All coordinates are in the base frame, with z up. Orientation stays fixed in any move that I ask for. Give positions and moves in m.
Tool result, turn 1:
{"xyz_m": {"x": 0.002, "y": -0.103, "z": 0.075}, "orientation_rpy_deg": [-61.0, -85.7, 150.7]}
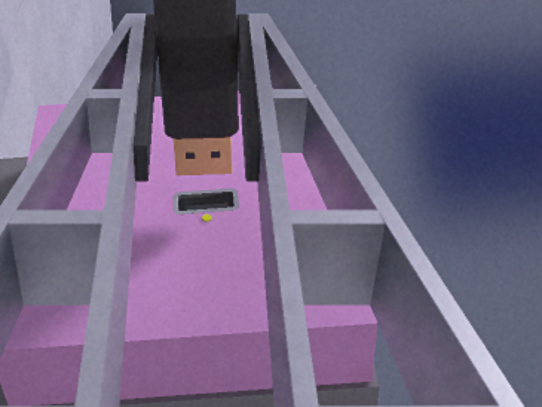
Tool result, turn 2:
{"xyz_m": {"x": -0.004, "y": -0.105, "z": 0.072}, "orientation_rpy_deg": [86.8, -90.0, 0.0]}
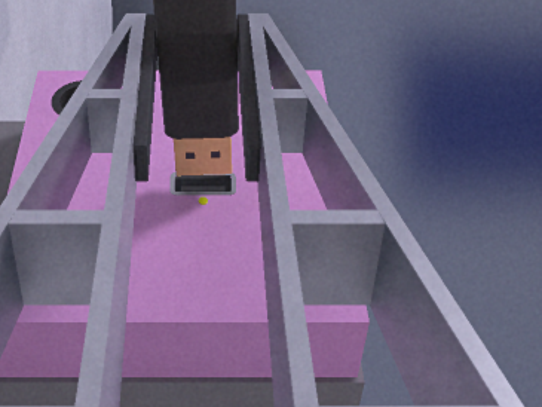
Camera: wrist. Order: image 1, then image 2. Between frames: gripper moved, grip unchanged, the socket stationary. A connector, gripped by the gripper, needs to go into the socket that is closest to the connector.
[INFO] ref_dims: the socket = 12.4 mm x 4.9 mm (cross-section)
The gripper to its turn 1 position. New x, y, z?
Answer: {"x": 0.002, "y": -0.103, "z": 0.075}
